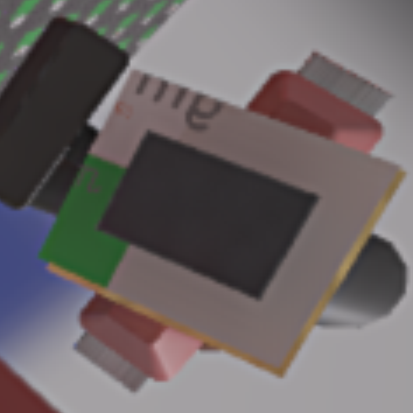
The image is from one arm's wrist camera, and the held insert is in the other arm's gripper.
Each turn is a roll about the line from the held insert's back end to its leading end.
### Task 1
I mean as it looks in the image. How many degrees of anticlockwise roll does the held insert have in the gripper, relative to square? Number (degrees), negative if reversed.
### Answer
11
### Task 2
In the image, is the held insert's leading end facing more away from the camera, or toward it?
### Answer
toward
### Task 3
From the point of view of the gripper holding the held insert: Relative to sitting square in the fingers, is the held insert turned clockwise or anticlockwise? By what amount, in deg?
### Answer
clockwise, 11°
